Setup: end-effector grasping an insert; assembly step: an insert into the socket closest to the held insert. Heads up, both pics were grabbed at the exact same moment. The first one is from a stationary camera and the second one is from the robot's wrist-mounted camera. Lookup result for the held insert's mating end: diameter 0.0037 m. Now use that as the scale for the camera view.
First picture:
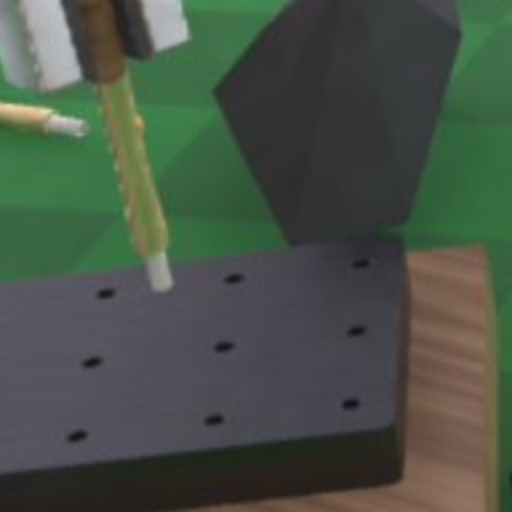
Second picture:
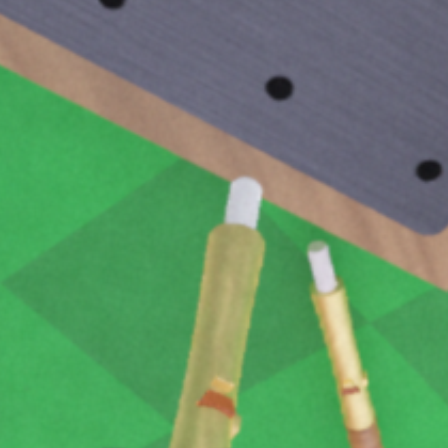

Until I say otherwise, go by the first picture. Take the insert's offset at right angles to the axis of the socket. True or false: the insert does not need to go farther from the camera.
True
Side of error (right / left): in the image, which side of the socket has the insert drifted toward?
Left
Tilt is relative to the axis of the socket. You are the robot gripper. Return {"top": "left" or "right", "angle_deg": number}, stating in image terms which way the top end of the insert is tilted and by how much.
{"top": "left", "angle_deg": 3}
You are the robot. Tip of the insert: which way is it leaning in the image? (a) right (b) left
a
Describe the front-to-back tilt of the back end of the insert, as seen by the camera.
Leaning toward the camera
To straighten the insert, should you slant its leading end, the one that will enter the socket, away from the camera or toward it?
toward
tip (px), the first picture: [162, 285]
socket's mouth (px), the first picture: [213, 419]
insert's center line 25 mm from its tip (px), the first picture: [134, 176]
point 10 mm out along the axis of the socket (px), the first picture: [205, 374]
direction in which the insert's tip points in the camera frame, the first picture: [0.13, 0.85, 0.52]
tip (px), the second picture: [246, 188]
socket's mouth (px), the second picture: [279, 89]
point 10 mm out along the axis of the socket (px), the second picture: [278, 129]
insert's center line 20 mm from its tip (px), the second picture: [225, 307]
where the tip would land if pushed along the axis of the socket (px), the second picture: [253, 63]
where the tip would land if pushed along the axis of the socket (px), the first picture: [188, 418]
